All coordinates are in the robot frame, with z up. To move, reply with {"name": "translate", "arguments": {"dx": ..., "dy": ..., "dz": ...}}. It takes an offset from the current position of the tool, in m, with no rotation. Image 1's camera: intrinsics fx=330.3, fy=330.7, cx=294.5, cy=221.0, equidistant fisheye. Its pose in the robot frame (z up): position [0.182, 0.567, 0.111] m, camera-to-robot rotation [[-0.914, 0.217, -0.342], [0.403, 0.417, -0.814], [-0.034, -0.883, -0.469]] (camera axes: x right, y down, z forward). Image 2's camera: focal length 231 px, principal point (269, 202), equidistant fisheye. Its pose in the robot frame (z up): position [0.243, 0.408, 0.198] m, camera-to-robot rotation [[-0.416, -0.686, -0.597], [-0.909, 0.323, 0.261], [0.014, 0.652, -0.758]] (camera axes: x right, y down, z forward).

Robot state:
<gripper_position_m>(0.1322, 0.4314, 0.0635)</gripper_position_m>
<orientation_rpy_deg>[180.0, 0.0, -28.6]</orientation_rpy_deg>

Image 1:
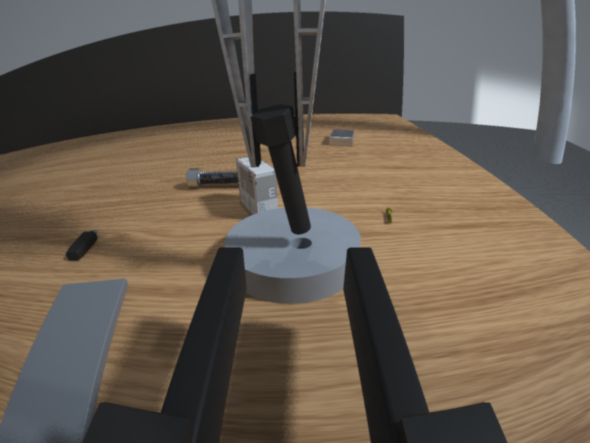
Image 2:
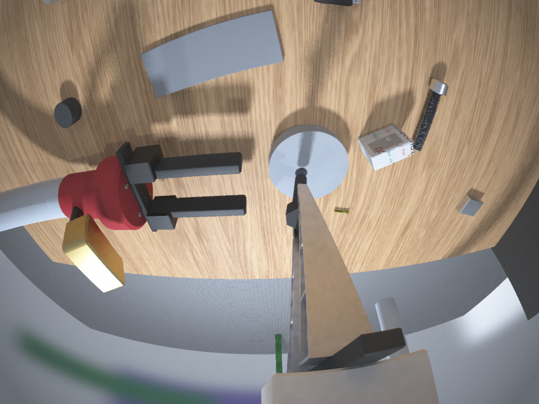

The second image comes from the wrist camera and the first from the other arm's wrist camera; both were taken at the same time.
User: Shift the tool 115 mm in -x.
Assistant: {"name": "translate", "arguments": {"dx": -0.1150, "dy": 0.0000, "dz": 0.0000}}

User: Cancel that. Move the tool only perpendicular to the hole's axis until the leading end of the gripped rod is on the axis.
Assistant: {"name": "translate", "arguments": {"dx": -0.0006, "dy": -0.0014, "dz": 0.0000}}
